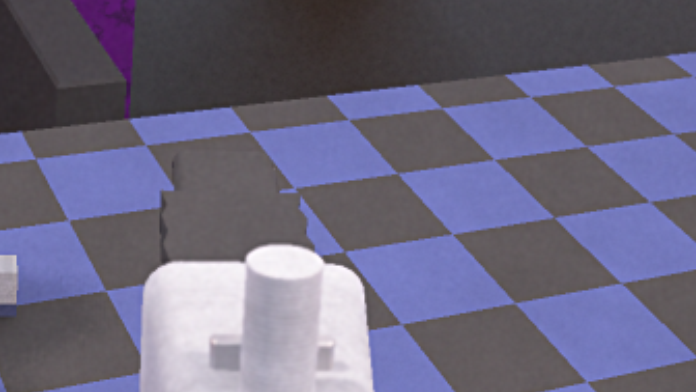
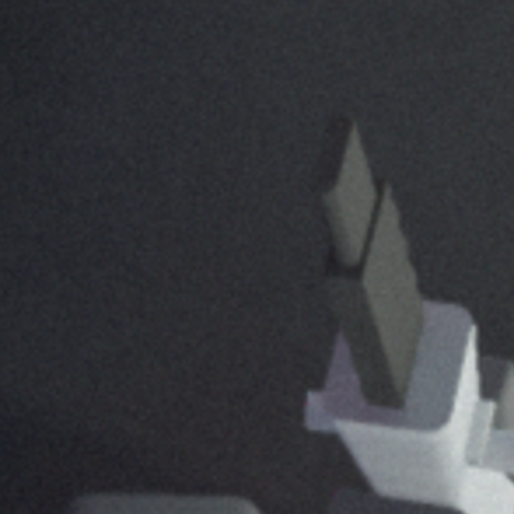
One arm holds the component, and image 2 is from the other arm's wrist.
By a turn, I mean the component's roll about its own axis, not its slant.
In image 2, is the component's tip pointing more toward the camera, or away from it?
toward
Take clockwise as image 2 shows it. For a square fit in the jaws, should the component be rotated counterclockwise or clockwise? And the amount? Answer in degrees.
clockwise, 3°
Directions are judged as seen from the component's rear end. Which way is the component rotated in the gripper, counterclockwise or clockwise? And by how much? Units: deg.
clockwise, 3°
